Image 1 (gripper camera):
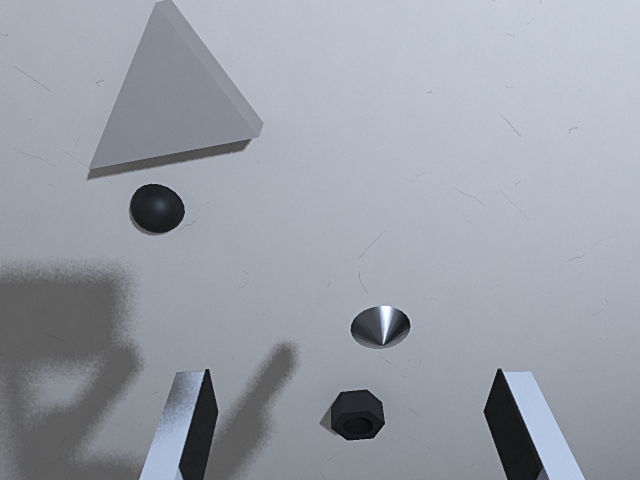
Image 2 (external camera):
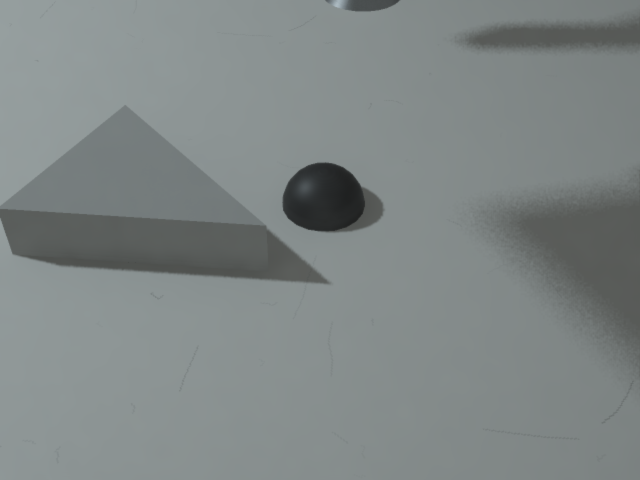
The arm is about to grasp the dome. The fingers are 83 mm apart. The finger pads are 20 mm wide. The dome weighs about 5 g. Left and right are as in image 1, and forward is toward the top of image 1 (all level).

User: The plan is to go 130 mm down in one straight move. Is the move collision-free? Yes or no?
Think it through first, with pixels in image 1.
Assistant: Path of the gripper's tip: (351, 390) to (338, 192)
Height above the table: 148 mm to 18 mm
Nothing is in the way.
Answer: Yes
